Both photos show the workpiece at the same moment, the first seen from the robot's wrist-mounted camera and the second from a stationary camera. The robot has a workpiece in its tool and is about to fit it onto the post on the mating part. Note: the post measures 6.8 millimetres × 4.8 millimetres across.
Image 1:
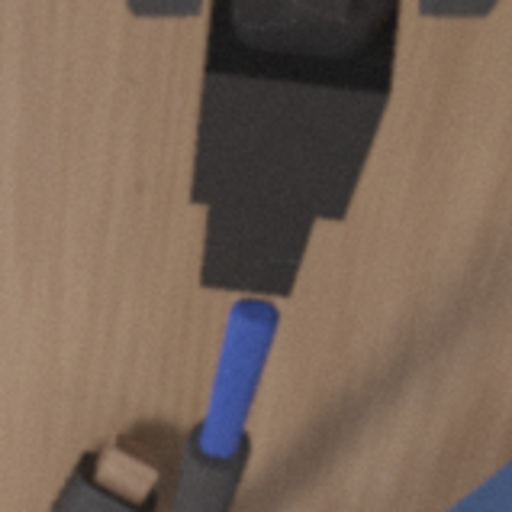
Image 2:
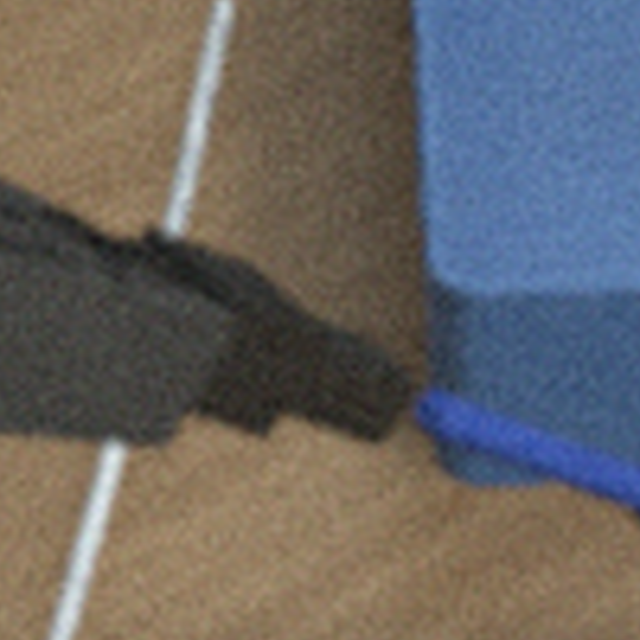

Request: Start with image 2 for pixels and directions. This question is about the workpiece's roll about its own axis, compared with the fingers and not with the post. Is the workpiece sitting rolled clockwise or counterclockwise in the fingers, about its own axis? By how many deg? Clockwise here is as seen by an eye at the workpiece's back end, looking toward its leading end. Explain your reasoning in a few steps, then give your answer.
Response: Across its leading end, its midline runs from [349, 424] to [393, 358]
Square in the fingers, that would run from [352, 426] to [390, 356]
So it's rolled about 6° clockwise
Final answer: 6° clockwise
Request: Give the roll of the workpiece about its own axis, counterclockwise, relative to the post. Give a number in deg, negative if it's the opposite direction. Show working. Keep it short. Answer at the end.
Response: Across its leading end, its midline runs from [349, 424] to [393, 358]
Matched to the post, that would run from [349, 424] to [393, 358]
So it's rolled about 0°
Final answer: 0
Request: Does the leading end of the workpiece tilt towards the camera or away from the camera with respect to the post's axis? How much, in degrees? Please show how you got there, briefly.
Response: If it were straight, the workpiece would be seen about 37° from end-on
It's seen about 37° from end-on
Its back end leans 37 - 37 = 0°
Final answer: 0°
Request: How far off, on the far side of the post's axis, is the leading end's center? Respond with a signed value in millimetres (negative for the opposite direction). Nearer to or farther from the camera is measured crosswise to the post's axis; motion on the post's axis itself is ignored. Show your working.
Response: Image 2: leading end at [371, 391], post at [430, 413]
Image 1: leading end at [248, 256], post at [255, 312]
Let g be the gap along the axis, d the offset away from image 2's camera, and s the offset downward in image 2
s ≈ -0.1 mm
In image 2 it looks 7.0 mm out along the axis: 0.59 g + 0.81 d = 7.0
In image 1 it looks -2.6 mm across the axis (right is positive): 0.9 d - 0.44 s = -2.6
Solving: g = 15.9 mm, d = -2.9 mm
Final answer: -2.9
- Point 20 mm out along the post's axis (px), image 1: [277, 232]
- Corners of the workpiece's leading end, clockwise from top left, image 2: [363, 332], [424, 384], [380, 450], [319, 397]
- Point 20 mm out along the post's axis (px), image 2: [330, 376]
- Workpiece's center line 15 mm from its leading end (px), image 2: [294, 364]
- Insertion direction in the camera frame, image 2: [0.50, 0.23, 0.83]
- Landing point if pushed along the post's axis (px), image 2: [449, 419]
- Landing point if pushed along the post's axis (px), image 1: [234, 316]
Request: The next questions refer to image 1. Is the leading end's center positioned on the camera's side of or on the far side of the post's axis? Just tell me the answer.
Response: Camera's side
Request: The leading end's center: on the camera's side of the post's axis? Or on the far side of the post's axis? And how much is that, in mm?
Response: 1.3 mm to the camera's side
